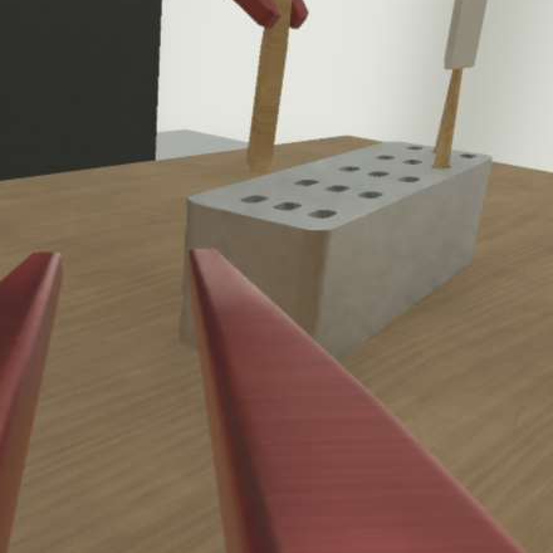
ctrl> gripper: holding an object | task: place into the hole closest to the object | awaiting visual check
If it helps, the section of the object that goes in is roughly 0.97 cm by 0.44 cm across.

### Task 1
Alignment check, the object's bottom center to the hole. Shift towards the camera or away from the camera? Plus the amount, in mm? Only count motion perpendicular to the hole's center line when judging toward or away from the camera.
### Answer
away, 4 mm
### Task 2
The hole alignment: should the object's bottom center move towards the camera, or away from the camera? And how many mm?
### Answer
away, 4 mm
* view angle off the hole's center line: 77 degrees
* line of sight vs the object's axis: 79 degrees
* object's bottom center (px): [257, 172]
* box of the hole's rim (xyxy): [239, 195, 268, 203]
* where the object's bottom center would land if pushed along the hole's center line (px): [254, 202]
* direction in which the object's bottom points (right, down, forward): [-0.09, 0.92, 0.38]
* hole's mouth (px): [254, 199]
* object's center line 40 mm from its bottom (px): [276, 33]
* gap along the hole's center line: 9 mm
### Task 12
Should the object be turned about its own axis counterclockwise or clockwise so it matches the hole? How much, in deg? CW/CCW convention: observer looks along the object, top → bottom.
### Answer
counterclockwise, 11 degrees
